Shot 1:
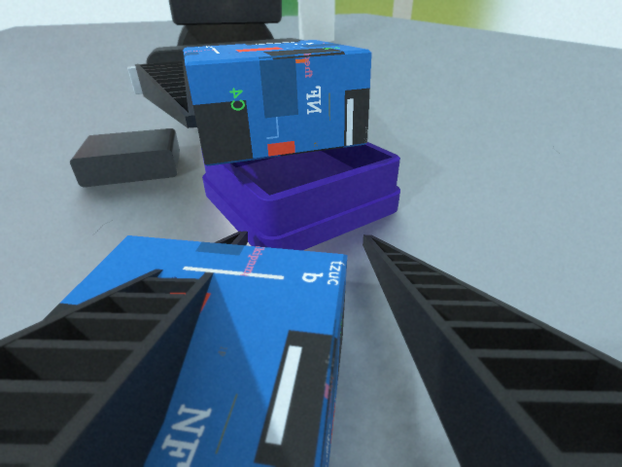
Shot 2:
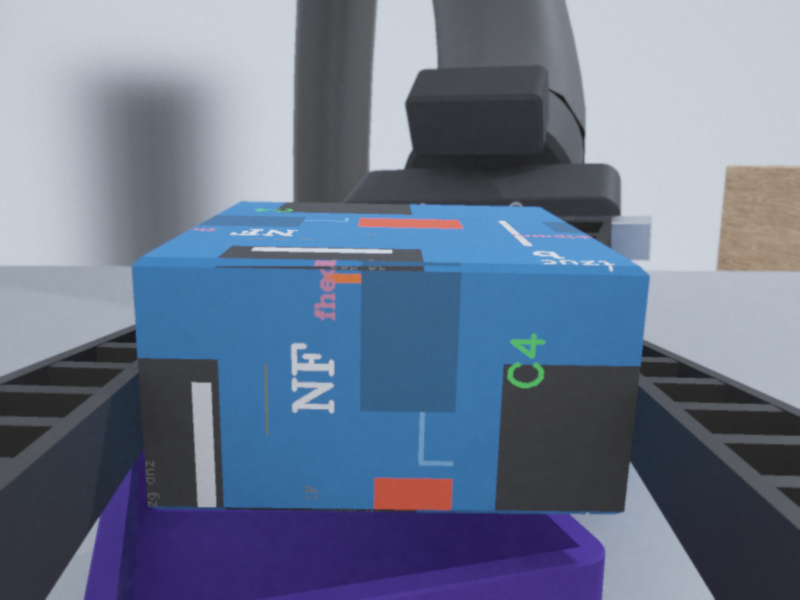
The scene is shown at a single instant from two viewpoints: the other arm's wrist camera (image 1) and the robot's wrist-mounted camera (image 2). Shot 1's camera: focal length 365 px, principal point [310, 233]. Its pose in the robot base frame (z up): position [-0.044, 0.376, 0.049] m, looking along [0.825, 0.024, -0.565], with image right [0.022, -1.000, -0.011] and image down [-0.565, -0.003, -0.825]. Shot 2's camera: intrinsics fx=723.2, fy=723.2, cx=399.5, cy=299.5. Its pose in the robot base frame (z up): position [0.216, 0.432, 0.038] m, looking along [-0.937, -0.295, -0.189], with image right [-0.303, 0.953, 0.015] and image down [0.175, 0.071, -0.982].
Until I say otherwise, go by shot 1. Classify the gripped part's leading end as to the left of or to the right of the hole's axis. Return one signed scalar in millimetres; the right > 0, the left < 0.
-9.9
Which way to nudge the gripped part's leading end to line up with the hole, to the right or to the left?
Right
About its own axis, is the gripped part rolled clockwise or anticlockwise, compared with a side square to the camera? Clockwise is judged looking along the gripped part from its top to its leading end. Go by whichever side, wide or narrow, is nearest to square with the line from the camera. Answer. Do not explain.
Anticlockwise
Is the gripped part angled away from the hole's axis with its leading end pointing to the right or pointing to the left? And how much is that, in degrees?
Right, 1.1 degrees
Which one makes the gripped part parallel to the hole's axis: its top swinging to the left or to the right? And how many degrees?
Right, 1.1 degrees
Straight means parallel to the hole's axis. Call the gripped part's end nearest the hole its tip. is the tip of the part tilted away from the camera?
no
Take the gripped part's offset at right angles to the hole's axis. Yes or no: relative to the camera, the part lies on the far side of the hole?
No
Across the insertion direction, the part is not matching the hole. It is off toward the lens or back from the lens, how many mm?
Toward the lens, 4.5 mm.
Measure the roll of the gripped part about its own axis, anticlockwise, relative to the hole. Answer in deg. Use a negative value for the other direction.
-16.4
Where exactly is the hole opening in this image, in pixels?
[296, 150]
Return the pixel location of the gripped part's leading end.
[272, 133]
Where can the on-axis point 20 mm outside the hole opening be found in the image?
[294, 105]
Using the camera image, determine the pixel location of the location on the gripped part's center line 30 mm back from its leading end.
[266, 55]
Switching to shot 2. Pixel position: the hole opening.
[322, 480]
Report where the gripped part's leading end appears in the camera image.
[387, 419]
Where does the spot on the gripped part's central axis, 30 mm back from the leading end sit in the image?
[391, 240]
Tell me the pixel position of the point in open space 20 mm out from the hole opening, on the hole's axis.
[321, 364]
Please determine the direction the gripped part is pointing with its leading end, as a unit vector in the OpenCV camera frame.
[-0.02, 0.97, 0.24]
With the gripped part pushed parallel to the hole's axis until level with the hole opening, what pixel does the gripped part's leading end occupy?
[387, 475]
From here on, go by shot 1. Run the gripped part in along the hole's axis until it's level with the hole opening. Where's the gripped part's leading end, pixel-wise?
[274, 155]
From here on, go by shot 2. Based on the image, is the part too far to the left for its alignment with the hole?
No
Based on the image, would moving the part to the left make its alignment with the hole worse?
No
